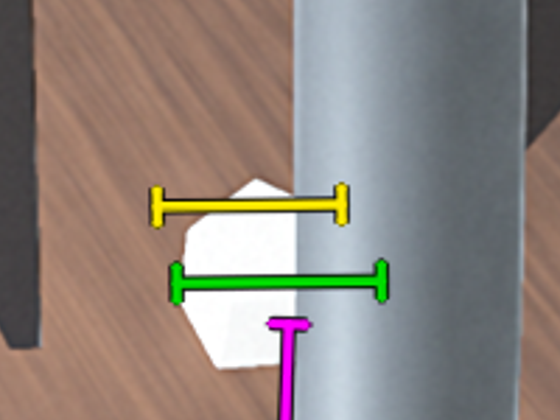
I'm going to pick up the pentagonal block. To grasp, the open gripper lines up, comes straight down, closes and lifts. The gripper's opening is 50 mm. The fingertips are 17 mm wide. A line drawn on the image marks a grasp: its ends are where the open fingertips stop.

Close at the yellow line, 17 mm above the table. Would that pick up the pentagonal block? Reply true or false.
false
